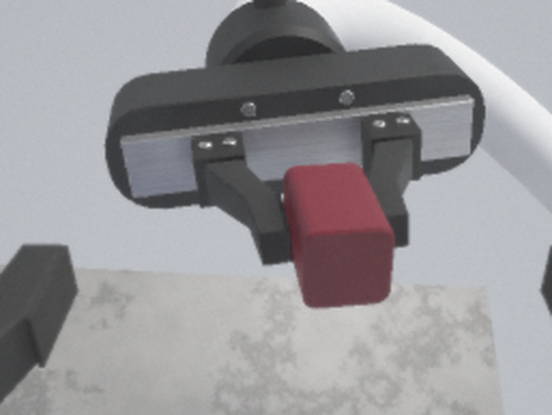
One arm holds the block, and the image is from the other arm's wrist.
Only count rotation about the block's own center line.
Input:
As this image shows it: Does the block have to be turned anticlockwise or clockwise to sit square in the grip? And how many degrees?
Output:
4° anticlockwise
